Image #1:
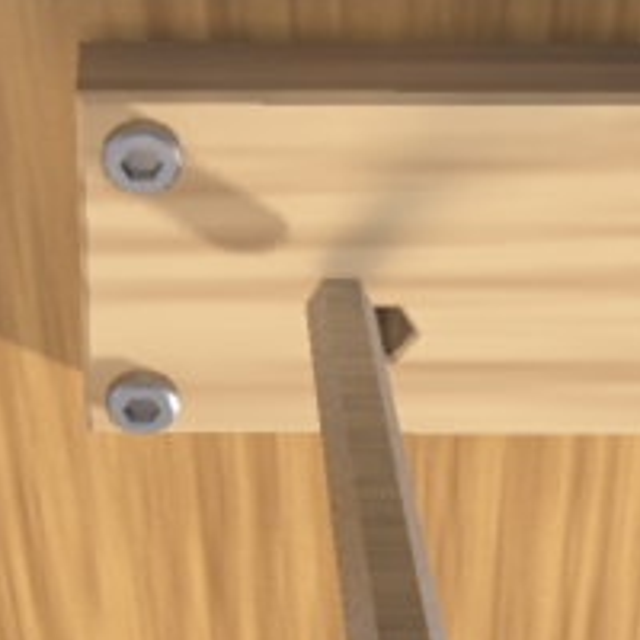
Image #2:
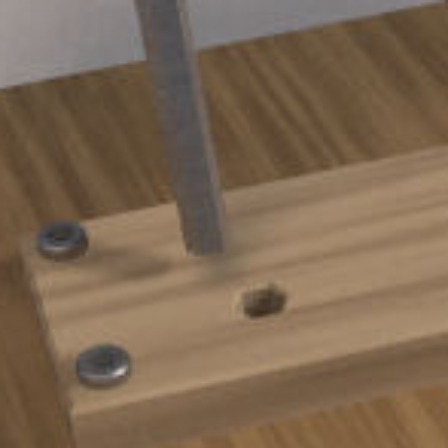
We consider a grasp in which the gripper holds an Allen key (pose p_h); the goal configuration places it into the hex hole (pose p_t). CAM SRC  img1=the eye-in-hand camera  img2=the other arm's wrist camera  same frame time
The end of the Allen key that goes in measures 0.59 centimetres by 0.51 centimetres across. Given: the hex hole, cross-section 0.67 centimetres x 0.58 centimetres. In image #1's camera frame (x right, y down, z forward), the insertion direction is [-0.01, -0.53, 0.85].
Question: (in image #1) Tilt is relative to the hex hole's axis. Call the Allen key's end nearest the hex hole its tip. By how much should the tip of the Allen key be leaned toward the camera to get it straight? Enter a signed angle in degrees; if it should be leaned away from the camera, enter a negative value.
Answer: 14°
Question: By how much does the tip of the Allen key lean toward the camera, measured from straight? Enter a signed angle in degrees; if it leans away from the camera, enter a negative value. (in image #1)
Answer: -14°
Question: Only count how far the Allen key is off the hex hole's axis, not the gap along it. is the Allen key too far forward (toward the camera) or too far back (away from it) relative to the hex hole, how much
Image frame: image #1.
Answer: too far forward, 7.8 mm
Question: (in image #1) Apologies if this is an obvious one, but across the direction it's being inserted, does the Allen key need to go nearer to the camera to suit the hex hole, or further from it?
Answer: further
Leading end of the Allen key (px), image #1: (338, 303)
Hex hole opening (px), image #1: (378, 334)
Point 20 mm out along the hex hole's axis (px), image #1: (409, 503)
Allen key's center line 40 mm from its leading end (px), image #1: (388, 596)
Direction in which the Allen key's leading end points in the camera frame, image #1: [0.03, -0.30, 0.95]
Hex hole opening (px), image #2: (260, 299)
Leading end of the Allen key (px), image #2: (209, 248)
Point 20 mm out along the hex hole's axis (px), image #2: (247, 158)
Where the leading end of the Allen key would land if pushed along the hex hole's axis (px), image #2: (212, 275)
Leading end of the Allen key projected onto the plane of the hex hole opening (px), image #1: (334, 273)
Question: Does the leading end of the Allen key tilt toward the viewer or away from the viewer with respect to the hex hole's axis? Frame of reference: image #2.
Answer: Toward
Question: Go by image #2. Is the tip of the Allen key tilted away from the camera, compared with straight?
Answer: No
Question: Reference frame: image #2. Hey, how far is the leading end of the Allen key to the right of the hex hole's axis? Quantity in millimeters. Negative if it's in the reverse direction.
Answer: -5.7
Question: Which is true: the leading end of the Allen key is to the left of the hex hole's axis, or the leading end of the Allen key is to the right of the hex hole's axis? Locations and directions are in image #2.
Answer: Left
